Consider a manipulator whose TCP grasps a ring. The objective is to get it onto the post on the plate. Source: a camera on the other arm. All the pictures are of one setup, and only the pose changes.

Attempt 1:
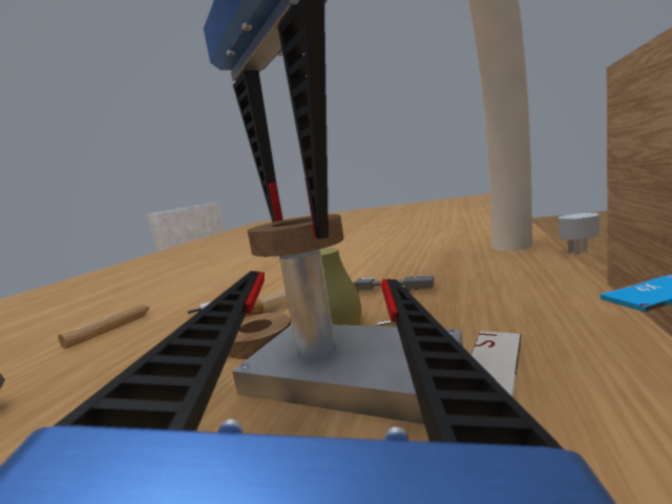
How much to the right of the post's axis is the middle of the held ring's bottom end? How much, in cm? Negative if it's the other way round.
0.00

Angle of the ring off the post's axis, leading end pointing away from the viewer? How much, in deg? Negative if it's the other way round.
0.0

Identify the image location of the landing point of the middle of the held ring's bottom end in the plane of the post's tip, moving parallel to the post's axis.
(299, 253)

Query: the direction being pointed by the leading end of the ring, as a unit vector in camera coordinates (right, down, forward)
[0.15, 0.97, 0.19]

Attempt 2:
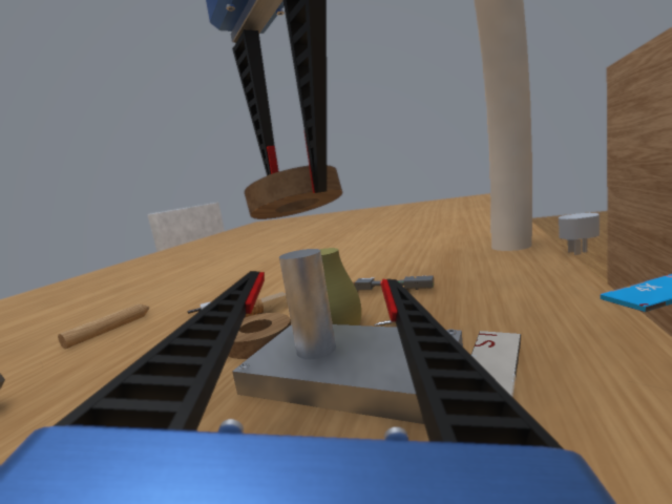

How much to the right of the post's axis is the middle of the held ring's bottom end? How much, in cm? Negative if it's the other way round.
+0.34

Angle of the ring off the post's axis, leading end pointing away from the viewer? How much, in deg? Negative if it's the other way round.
-14.3

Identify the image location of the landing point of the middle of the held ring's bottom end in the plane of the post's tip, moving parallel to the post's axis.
(305, 252)

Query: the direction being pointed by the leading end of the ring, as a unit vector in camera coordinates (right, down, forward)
[0.26, 0.96, -0.05]
